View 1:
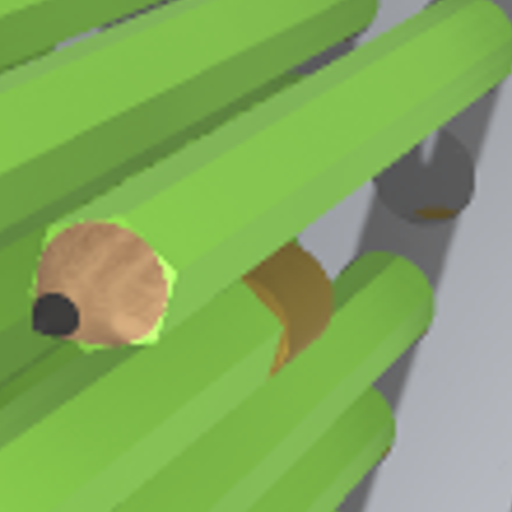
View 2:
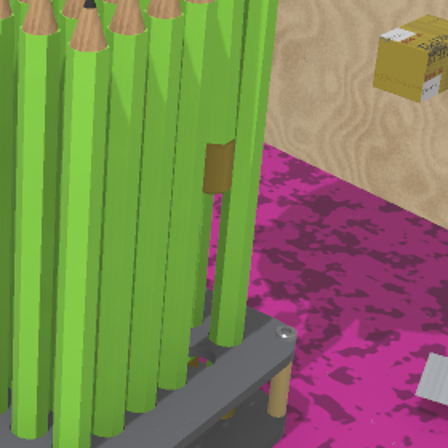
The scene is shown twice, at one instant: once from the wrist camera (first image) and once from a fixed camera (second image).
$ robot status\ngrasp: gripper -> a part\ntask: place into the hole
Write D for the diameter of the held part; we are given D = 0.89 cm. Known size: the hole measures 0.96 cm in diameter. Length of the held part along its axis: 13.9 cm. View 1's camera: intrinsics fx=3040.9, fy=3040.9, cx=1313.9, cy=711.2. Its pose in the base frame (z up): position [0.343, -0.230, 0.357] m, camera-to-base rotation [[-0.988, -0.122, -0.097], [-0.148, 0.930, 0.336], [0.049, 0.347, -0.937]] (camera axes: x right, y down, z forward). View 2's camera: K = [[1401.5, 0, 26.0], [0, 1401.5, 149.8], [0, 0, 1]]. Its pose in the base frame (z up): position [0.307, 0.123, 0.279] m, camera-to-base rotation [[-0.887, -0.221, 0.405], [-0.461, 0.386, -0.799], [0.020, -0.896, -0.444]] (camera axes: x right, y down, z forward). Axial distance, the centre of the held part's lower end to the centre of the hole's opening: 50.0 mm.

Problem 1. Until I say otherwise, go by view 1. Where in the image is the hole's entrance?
[423, 174]
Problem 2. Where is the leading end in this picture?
[279, 292]
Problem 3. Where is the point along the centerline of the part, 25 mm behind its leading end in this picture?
[175, 371]
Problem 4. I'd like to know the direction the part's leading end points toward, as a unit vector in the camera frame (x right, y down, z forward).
[-0.03, -0.35, 0.94]
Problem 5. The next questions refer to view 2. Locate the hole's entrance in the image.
[197, 357]
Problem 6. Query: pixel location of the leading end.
[213, 188]
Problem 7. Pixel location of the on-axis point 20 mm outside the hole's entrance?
[203, 291]
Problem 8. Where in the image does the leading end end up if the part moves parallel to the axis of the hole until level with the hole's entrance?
[197, 357]
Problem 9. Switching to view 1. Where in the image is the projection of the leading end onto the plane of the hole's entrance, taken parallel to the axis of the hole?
[423, 176]
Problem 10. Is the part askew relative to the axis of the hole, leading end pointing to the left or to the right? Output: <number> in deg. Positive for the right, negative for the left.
1
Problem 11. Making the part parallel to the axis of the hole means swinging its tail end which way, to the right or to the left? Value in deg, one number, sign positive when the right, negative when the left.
1
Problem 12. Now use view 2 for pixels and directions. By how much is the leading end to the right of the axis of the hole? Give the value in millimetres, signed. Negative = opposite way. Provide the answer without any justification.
0
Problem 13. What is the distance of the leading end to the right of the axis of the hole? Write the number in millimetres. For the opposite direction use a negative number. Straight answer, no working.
0
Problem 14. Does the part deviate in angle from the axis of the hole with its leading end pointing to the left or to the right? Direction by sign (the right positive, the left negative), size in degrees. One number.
1
